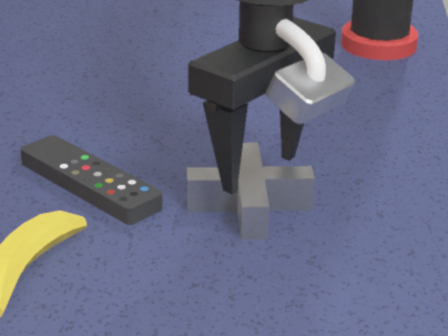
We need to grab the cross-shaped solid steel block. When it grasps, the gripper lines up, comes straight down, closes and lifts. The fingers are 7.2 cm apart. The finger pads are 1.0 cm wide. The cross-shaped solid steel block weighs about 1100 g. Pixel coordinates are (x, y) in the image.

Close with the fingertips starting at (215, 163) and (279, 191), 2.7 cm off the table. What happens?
It's held firmly, and lifts cleanly.
